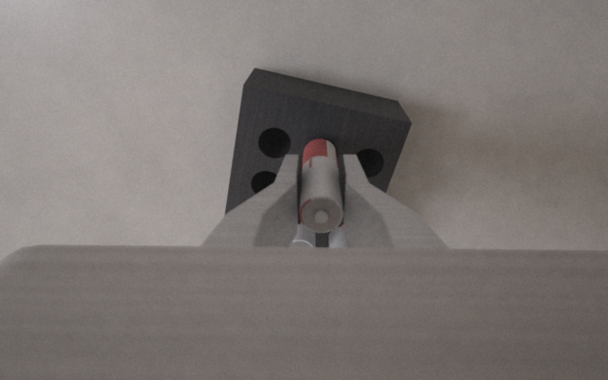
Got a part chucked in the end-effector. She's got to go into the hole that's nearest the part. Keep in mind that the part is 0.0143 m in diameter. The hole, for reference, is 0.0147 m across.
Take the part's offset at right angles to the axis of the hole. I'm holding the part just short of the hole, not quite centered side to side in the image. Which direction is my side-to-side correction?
Rightward.

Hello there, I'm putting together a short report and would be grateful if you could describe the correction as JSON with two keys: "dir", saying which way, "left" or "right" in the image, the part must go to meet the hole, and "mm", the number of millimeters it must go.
{"dir": "right", "mm": 0.8}

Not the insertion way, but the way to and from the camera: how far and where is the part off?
1.8 mm too close to the camera
